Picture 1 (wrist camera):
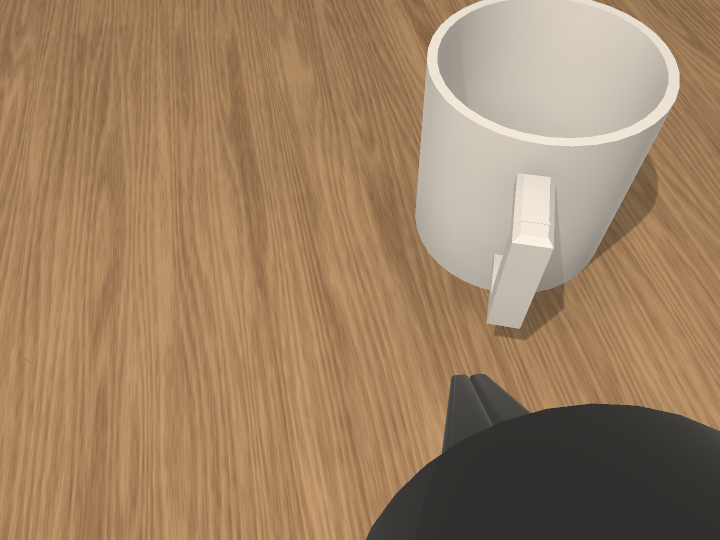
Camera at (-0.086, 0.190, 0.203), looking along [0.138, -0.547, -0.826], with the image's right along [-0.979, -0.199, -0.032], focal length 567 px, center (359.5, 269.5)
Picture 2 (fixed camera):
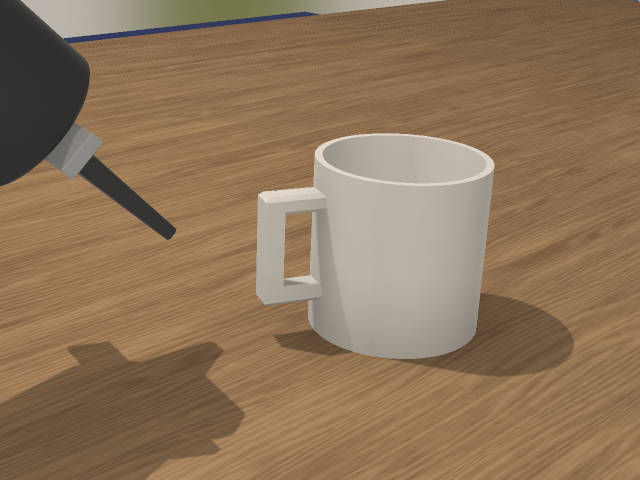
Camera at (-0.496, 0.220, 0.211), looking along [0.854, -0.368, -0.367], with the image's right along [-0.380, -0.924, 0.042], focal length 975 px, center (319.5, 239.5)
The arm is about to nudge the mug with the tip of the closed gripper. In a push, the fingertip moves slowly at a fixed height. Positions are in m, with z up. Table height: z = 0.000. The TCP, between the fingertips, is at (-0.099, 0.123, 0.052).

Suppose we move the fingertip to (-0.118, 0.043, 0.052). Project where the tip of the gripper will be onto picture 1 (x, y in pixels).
(544, 184)

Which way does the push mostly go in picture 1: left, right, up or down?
up

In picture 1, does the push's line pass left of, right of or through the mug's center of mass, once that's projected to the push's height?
Right of it

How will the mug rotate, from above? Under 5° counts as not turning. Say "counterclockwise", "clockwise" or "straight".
counterclockwise

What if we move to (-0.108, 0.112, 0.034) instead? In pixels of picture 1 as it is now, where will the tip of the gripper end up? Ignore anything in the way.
(493, 379)

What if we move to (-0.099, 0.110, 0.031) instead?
(464, 374)

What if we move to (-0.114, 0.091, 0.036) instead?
(519, 324)

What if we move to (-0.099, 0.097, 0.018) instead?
(463, 354)

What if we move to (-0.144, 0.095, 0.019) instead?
(595, 372)

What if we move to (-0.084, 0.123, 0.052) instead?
(418, 374)
